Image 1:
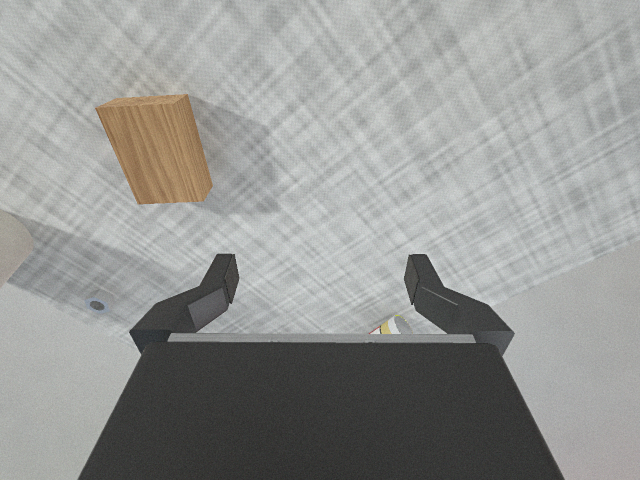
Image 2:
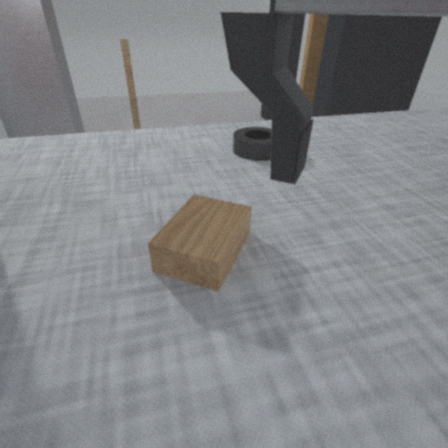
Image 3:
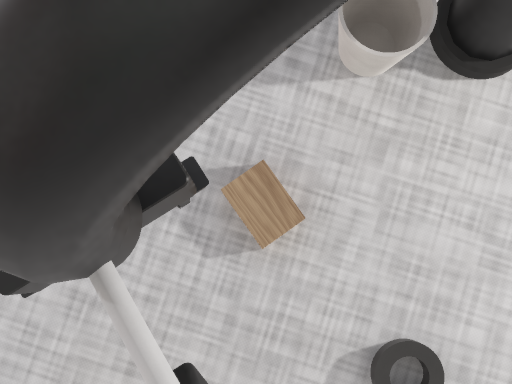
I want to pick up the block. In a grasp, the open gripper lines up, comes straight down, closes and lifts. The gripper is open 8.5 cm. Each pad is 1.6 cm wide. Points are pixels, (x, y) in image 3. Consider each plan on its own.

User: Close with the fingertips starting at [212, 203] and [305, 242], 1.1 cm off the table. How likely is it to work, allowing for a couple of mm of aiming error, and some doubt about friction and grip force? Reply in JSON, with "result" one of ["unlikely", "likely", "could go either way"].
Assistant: {"result": "unlikely"}

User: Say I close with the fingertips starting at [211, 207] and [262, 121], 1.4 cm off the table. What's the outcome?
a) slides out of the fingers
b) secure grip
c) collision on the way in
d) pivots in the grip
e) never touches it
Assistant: a

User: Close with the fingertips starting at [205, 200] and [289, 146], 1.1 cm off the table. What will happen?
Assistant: It's held firmly, and lifts cleanly.
